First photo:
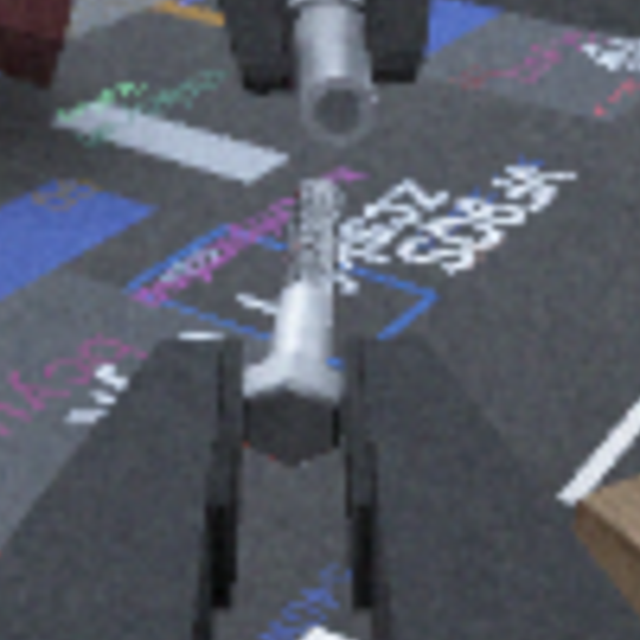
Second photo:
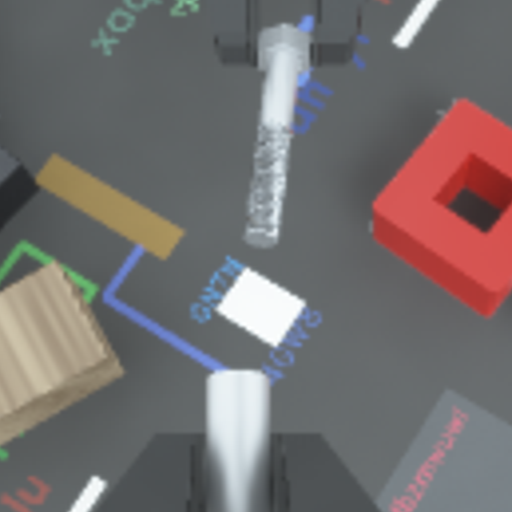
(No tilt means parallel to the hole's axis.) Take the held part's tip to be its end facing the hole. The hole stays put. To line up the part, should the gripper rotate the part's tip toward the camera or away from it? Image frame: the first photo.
Rotate the tip 3° away from the camera.

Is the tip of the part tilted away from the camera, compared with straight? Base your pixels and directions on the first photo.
No

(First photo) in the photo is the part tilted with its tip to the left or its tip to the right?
right

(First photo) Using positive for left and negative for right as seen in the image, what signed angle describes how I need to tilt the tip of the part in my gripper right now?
7°

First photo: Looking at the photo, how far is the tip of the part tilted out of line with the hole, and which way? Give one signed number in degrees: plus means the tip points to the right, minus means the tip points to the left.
7°

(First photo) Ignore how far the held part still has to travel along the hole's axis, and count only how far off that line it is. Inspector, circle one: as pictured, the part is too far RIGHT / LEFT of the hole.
Left

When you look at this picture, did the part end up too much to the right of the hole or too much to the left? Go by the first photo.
left

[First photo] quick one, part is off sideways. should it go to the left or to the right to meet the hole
to the right
